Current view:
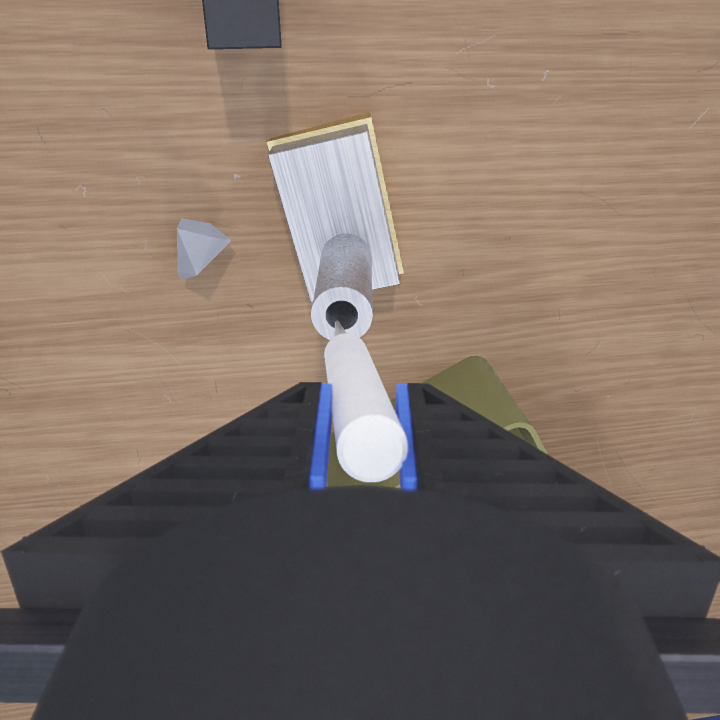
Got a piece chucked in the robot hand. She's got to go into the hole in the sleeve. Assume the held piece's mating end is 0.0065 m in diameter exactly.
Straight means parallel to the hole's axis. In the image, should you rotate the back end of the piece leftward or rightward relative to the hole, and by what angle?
Leftward, 4°

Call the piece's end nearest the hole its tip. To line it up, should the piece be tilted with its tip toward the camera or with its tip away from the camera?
Tilt it 17° with its tip toward the camera.

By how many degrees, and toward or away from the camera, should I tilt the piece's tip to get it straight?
17 degrees, toward the camera.

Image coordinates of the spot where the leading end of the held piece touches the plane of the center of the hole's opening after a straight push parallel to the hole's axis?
(337, 315)

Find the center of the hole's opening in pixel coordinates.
(341, 315)

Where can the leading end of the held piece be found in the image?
(337, 322)

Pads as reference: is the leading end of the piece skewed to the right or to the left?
left

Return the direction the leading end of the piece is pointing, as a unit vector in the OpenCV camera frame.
[-0.08, -0.22, 0.97]

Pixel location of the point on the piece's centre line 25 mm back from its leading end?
(340, 336)
